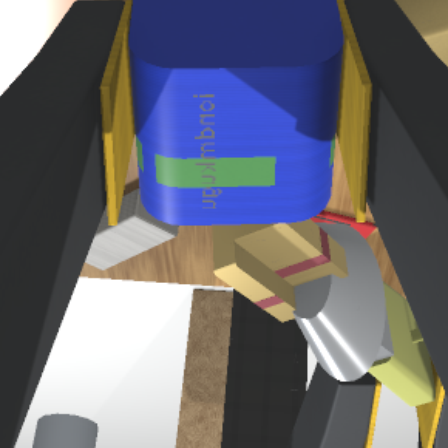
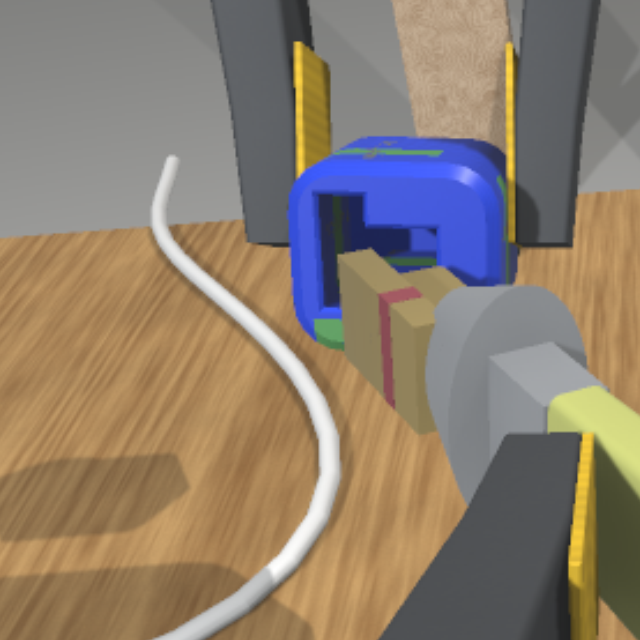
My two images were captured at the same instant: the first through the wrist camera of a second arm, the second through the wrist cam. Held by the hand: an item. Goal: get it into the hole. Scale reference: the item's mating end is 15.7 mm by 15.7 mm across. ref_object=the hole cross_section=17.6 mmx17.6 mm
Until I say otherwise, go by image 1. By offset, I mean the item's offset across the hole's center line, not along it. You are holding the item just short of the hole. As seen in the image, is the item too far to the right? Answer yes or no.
Yes
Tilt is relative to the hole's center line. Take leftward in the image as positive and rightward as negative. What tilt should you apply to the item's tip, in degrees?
-32°
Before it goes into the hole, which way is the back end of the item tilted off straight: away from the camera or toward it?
The back end is tilted 14° away from the camera.
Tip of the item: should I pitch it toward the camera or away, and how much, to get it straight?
Away, 14°
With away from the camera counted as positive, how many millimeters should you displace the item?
-3 mm
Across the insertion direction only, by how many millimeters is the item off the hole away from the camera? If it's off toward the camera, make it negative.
+3 mm
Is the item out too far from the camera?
Yes
